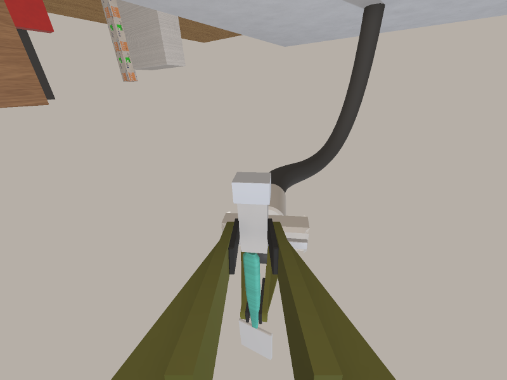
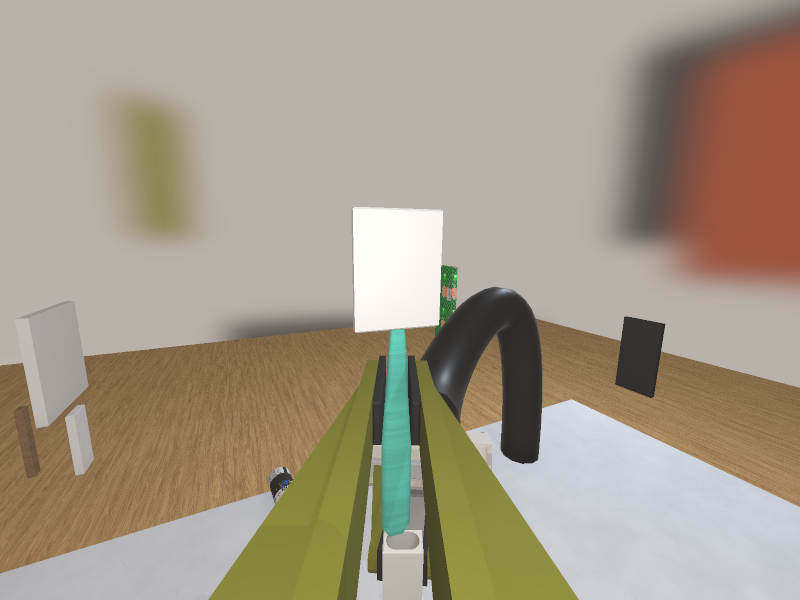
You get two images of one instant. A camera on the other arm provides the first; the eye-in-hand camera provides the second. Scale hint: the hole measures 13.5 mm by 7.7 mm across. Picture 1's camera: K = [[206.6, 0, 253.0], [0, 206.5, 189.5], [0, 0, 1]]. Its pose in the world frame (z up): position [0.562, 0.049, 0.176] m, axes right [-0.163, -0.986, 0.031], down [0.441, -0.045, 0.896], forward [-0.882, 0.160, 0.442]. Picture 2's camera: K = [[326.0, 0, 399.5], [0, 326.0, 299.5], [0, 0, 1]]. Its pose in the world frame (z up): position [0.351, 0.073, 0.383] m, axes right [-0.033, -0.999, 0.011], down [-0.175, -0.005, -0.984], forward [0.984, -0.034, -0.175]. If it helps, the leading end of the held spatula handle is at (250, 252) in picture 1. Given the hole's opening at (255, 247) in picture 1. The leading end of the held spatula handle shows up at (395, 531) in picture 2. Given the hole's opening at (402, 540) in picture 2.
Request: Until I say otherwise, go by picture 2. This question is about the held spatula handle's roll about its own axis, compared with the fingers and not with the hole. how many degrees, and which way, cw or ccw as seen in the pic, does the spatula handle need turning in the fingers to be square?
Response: 18° cw

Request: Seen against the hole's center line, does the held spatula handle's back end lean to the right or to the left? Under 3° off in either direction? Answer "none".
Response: none

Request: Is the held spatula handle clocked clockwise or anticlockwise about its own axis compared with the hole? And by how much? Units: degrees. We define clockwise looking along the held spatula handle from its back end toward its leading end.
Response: 18° anticlockwise
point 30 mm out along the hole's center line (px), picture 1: (256, 279)
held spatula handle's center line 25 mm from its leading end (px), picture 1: (252, 278)
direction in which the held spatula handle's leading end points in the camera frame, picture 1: [-0.03, -0.88, -0.47]
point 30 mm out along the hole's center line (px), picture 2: (403, 475)
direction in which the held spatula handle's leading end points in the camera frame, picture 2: [-0.01, 0.98, 0.21]
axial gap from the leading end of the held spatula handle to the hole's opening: 4.5 mm
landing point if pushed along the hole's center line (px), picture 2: (395, 540)
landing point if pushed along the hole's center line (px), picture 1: (250, 246)
